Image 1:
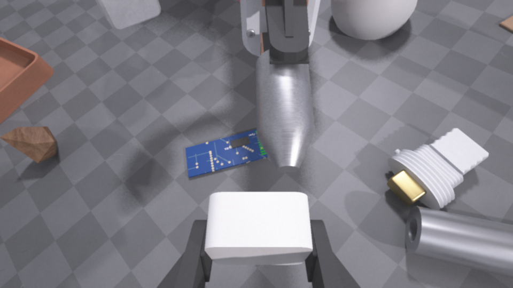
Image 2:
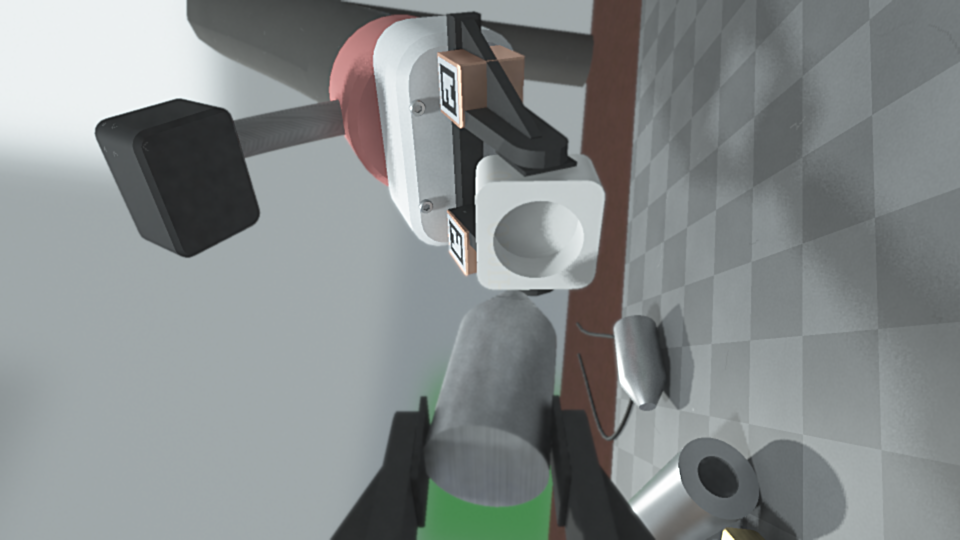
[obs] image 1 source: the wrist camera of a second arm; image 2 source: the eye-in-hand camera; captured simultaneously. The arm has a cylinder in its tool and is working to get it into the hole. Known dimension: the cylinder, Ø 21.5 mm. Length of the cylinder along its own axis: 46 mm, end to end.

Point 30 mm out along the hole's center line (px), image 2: [550, 320]
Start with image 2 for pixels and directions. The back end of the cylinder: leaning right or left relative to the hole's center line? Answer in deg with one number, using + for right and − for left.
-9
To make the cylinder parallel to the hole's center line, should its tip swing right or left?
Left
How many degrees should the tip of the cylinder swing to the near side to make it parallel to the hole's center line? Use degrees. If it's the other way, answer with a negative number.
+2
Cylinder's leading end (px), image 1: [287, 169]
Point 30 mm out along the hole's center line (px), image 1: [259, 136]
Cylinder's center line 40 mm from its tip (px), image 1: [282, 76]
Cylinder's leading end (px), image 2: [513, 302]
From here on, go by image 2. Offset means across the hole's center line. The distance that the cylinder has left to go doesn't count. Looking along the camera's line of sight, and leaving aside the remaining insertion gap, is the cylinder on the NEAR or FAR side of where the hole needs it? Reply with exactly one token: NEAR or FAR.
FAR
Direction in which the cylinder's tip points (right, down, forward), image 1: [0.01, 0.92, -0.39]
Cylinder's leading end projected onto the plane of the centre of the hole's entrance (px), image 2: [511, 273]
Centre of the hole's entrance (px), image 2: [538, 241]
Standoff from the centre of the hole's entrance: 12.1 mm
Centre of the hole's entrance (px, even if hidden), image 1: [260, 208]
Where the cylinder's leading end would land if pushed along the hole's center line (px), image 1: [289, 202]
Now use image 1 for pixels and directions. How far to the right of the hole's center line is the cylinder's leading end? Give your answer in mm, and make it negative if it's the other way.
+10.0
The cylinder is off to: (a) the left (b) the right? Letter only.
b
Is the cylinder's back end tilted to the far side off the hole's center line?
No
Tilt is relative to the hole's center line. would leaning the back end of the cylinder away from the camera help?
yes
